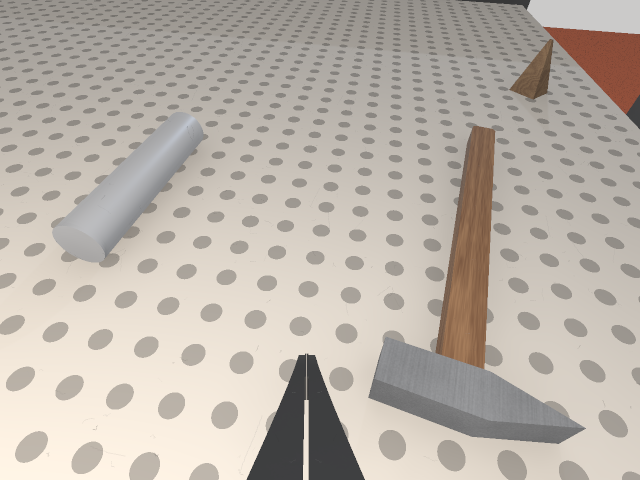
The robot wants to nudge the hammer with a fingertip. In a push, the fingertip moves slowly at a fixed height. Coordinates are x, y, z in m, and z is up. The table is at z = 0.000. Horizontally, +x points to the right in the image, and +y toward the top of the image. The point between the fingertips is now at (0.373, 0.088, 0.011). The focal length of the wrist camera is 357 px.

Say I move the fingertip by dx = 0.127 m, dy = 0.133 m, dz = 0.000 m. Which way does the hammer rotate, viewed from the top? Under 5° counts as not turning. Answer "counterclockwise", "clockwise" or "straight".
clockwise
